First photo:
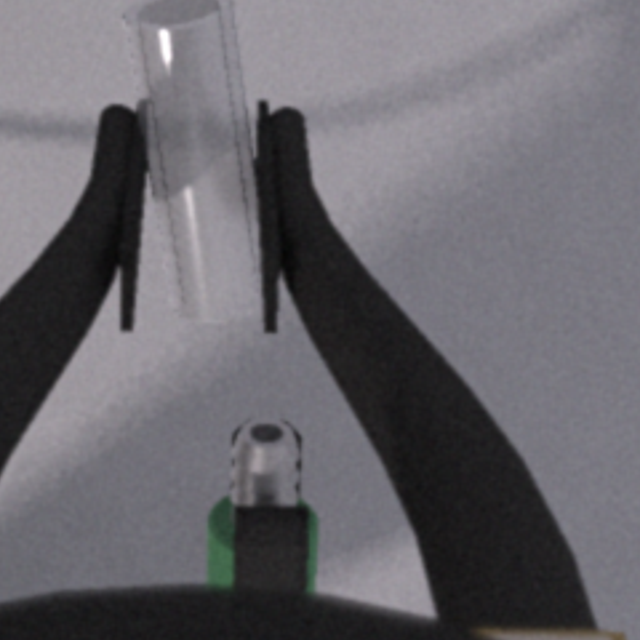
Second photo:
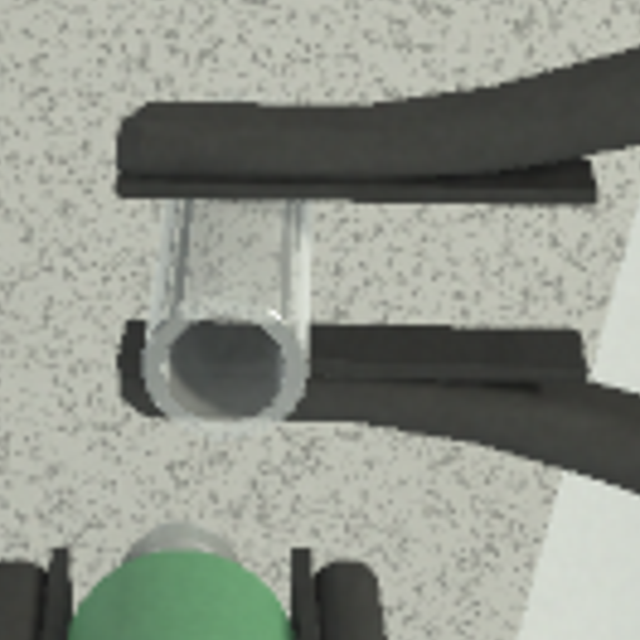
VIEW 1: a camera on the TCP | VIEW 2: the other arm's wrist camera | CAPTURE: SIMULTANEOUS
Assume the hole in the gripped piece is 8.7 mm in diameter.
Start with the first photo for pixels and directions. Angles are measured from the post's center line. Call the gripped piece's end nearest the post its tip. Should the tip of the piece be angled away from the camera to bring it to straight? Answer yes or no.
no
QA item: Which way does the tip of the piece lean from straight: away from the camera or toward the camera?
The tip leans 4° away from the camera.
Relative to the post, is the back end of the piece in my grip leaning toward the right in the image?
No
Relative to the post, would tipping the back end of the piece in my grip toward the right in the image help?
Yes
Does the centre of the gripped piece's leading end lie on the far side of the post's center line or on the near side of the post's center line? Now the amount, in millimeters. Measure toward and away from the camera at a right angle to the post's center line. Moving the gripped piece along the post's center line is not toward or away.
3.3 mm to the near side
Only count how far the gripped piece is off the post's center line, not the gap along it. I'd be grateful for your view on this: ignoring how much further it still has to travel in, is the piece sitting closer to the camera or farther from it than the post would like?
closer
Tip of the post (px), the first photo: [266, 433]
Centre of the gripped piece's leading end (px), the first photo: [220, 296]
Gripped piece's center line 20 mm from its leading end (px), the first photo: [197, 140]
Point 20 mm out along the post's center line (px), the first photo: [271, 286]
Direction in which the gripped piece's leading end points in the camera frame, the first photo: [0.13, 0.91, 0.40]
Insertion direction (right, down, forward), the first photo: [-0.02, 0.94, 0.35]
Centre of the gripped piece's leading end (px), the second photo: [224, 370]
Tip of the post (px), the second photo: [180, 565]
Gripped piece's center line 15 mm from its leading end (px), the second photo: [233, 273]
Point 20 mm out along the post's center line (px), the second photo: [180, 449]
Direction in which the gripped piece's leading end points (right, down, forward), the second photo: [-0.06, 0.54, -0.84]
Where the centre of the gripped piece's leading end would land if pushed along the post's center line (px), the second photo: [229, 481]
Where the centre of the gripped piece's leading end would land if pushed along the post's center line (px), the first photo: [217, 446]
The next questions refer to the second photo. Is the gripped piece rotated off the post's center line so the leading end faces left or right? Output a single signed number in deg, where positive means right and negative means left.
-3
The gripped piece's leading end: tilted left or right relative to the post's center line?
Left
